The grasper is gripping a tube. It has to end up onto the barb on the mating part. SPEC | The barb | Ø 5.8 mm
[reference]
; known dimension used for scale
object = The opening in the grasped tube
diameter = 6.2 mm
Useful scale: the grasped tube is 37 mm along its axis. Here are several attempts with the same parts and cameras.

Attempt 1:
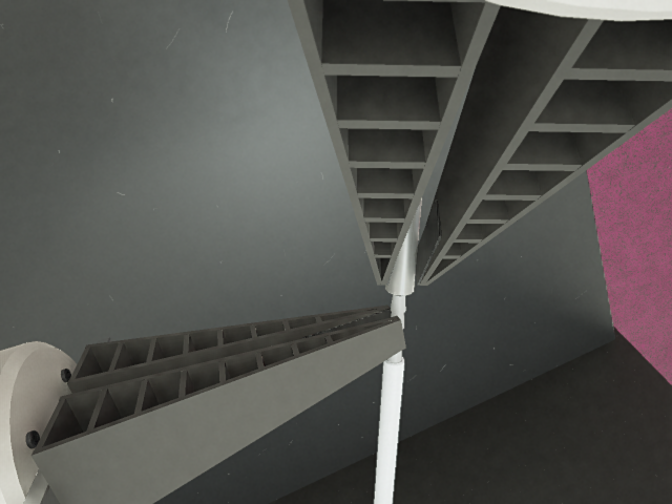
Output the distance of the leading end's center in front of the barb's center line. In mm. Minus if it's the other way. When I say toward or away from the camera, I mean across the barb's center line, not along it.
0
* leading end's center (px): (399, 289)
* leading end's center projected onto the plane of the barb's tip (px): (399, 293)
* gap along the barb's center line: 2 mm

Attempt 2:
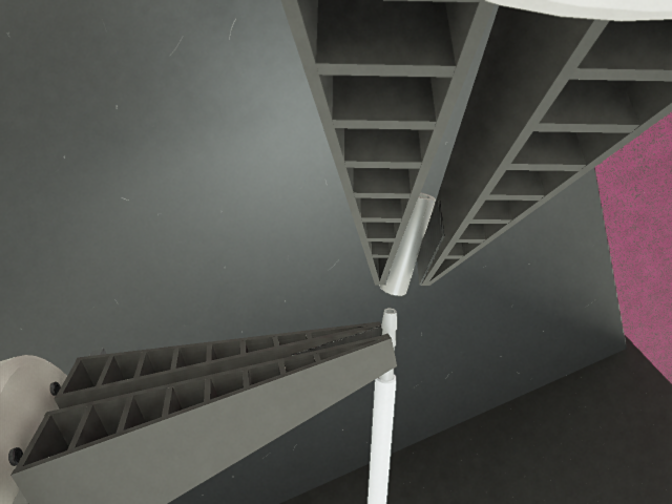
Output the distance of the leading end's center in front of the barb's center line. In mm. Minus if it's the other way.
-5
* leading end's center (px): (392, 289)
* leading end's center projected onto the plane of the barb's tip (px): (391, 305)
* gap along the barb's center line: 7 mm

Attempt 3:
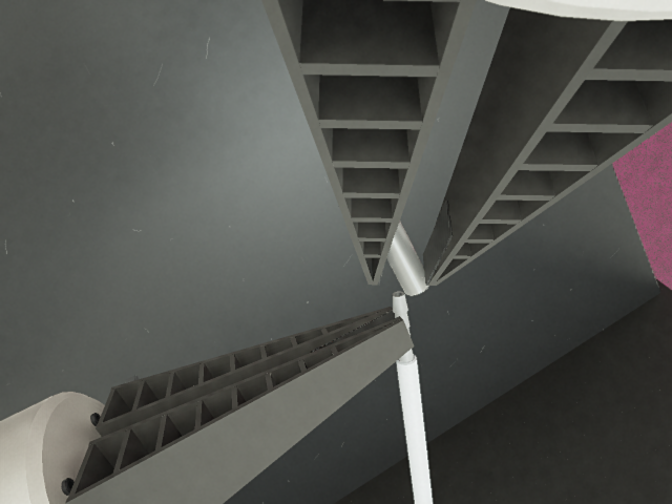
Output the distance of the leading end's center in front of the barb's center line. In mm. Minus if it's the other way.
-1
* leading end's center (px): (417, 287)
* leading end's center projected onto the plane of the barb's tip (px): (418, 291)
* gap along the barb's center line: 2 mm

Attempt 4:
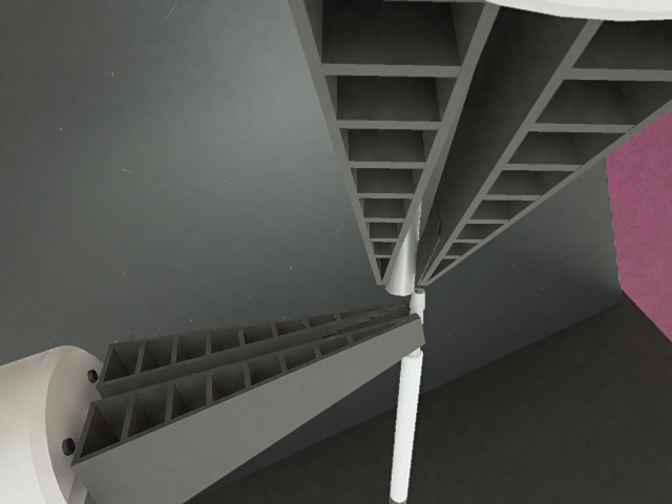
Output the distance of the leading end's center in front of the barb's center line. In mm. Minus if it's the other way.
1
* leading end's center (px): (399, 289)
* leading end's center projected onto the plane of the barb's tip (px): (399, 291)
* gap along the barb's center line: 1 mm

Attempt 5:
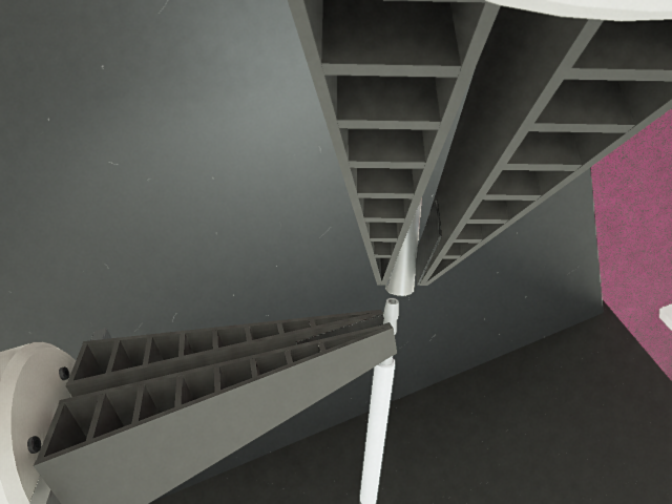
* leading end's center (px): (399, 289)
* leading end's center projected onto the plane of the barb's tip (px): (397, 301)
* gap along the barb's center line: 5 mm

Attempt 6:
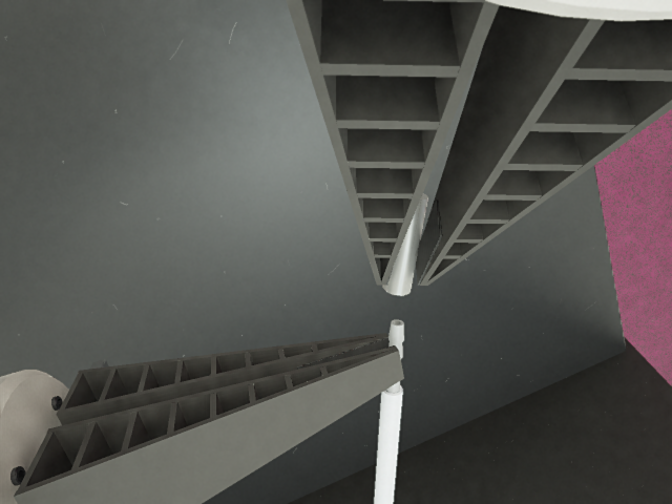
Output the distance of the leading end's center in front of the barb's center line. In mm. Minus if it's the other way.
-9
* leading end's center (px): (396, 289)
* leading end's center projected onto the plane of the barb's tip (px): (394, 311)
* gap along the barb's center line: 9 mm

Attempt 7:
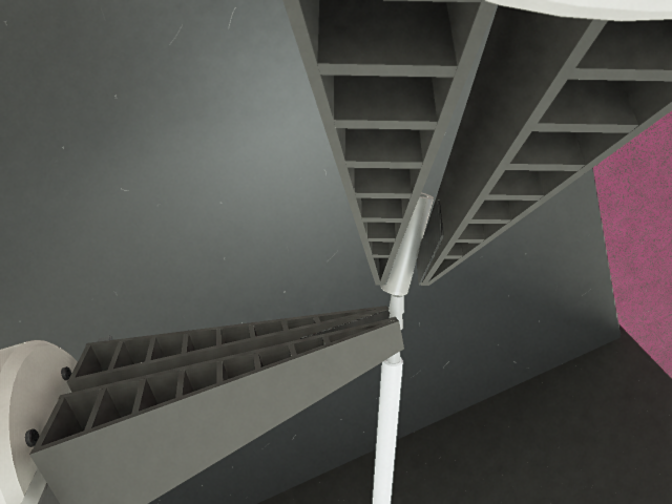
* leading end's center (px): (393, 289)
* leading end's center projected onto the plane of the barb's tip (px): (393, 294)
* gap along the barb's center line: 2 mm

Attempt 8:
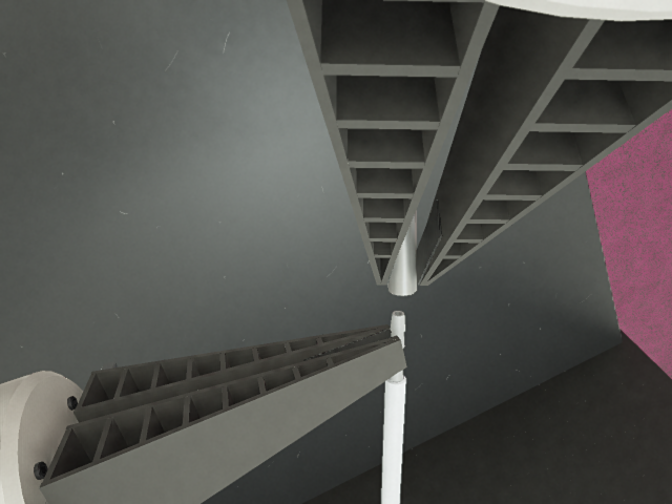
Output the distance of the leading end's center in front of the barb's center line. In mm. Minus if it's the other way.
-1
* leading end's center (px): (402, 290)
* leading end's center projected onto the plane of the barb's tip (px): (401, 312)
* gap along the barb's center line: 9 mm
